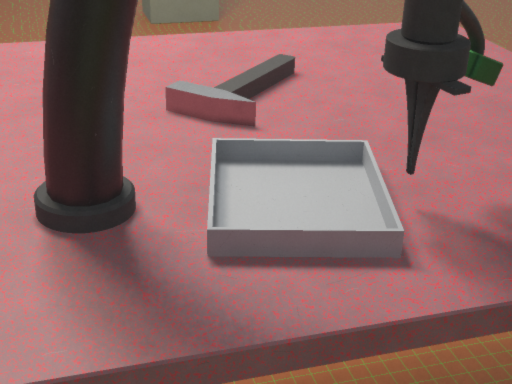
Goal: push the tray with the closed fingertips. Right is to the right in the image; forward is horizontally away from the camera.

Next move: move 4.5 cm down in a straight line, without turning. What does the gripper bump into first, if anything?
The table
